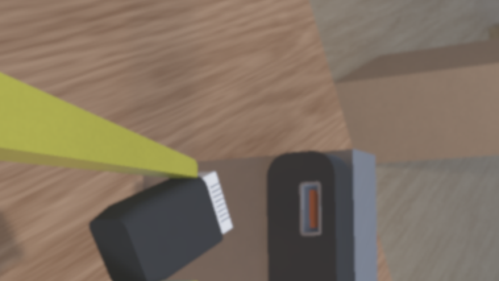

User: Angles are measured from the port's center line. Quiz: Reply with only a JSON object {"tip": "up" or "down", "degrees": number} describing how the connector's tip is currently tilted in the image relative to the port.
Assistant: {"tip": "up", "degrees": 23}

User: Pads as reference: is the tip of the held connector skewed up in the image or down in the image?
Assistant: Up

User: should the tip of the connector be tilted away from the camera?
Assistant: no

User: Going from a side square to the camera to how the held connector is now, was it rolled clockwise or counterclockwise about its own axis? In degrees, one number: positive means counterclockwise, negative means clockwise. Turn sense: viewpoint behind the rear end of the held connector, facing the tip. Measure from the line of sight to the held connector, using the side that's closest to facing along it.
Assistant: -22

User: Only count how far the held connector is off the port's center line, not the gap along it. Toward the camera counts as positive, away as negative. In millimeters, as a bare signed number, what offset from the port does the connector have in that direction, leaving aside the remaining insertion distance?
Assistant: -1

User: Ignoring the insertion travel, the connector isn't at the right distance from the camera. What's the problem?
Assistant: It's too far from the camera.

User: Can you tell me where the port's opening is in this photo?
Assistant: [310, 208]

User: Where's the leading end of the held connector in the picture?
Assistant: [214, 200]

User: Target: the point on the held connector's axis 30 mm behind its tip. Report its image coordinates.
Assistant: [134, 245]

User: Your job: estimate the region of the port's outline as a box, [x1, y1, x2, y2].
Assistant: [302, 184, 319, 232]

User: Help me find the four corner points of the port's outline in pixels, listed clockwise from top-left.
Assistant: [302, 185], [318, 184], [319, 232], [302, 232]

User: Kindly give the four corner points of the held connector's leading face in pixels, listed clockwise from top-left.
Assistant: [196, 172], [215, 171], [232, 227], [213, 227]

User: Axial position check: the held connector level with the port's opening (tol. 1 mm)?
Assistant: No

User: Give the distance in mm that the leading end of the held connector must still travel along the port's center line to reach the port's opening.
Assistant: 44 mm

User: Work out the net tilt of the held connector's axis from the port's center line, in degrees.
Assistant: 24 degrees
